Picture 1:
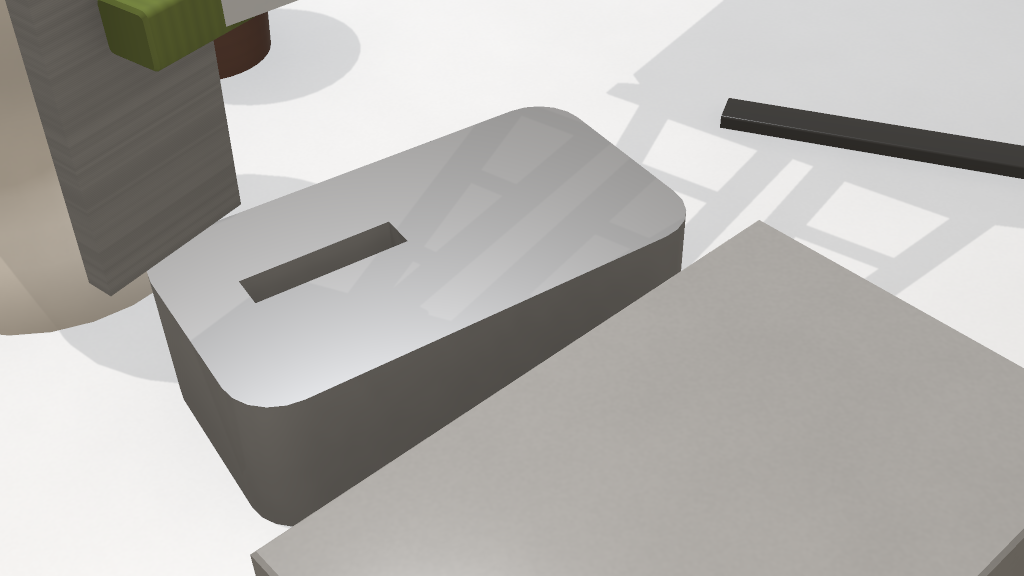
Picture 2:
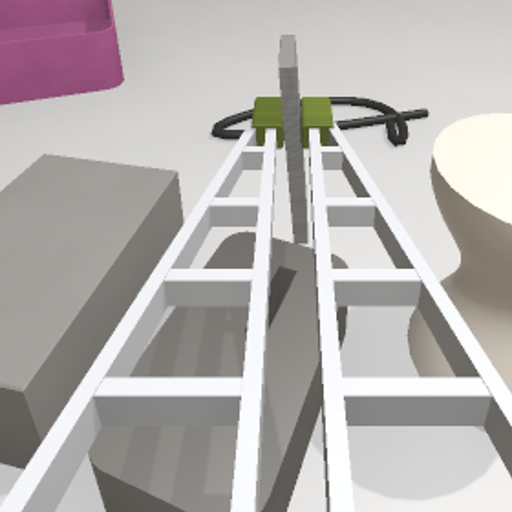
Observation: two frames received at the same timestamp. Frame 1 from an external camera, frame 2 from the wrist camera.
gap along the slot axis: 14.2 mm
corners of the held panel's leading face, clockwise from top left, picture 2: [293, 195], [306, 194], [308, 244], [293, 244]
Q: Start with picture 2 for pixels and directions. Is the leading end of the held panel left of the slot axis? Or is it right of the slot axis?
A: right
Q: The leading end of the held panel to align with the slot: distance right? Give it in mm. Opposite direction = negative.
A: -9.5
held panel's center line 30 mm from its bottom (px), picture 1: [129, 74]
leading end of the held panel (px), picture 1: [168, 243]
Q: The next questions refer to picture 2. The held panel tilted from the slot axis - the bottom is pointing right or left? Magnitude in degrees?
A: right, 4 degrees
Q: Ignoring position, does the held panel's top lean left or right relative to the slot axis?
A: left
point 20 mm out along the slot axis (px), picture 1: [308, 160]
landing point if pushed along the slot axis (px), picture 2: [300, 249]
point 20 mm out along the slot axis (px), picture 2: [271, 251]
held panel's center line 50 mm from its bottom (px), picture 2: [290, 86]
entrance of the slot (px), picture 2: [272, 299]
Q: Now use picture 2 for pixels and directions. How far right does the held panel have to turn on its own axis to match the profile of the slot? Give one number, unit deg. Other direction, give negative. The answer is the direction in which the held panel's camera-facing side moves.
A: -21
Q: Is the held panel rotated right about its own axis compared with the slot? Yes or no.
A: yes
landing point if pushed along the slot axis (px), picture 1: [186, 313]
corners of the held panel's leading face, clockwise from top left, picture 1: [89, 283], [219, 193], [241, 205], [111, 297]
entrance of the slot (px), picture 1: [324, 260]
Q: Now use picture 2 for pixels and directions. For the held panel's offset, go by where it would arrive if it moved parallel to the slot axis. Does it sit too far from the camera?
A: Yes.
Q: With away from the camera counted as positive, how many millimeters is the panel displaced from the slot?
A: 21.9 mm
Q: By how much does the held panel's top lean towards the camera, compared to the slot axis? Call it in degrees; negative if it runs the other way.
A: -1
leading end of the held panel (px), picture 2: [300, 218]
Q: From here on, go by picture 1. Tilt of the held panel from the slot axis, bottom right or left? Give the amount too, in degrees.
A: left, 2 degrees
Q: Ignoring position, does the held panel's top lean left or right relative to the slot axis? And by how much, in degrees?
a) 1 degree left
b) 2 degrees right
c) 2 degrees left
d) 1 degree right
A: b
